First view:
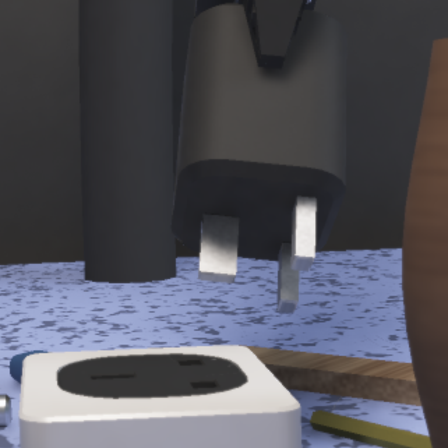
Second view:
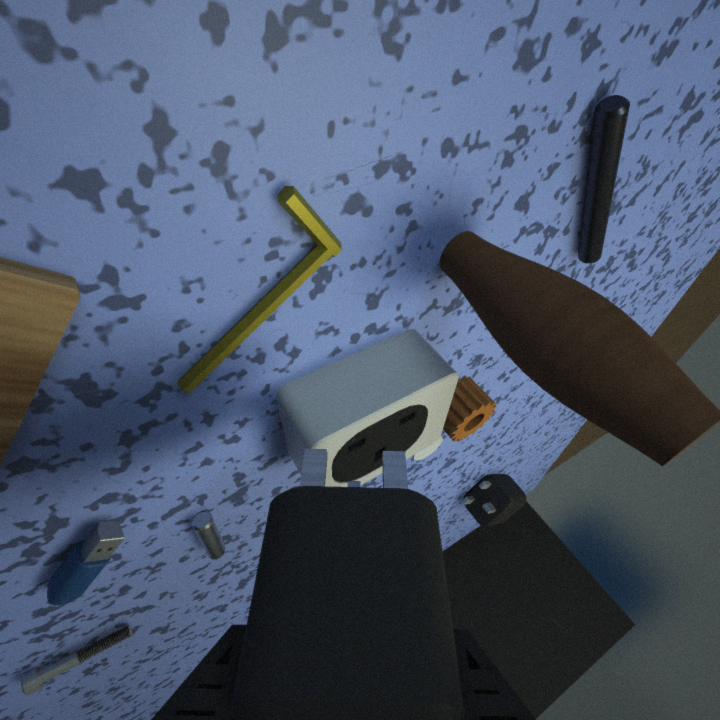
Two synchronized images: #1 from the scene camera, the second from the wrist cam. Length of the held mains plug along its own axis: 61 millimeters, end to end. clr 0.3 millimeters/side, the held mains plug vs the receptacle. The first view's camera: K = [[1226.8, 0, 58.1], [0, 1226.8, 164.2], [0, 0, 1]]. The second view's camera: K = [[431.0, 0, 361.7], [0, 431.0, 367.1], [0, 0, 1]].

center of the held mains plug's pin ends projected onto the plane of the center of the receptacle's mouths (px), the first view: (253, 349)
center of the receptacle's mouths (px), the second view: (381, 445)
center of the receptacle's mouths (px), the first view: (149, 374)
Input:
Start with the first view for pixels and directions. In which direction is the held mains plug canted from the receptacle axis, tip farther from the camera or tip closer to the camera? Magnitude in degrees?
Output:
33° closer
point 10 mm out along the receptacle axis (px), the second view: (396, 466)
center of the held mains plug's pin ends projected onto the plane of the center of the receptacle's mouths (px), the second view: (330, 436)
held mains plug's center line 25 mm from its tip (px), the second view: (352, 555)
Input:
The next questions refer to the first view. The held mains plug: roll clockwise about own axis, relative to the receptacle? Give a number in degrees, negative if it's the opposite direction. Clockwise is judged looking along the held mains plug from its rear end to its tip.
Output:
3
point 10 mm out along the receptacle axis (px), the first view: (147, 324)
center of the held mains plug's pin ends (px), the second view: (354, 473)
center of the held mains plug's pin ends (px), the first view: (251, 282)
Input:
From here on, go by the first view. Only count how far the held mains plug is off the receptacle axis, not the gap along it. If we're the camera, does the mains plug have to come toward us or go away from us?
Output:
toward us
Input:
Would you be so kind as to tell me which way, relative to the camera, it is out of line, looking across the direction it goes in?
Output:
Away from the camera
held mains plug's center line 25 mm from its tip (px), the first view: (255, 183)
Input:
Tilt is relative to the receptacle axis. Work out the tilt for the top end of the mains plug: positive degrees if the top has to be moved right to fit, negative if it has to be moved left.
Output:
-6°
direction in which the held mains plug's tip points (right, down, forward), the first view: [-0.12, 0.86, -0.50]
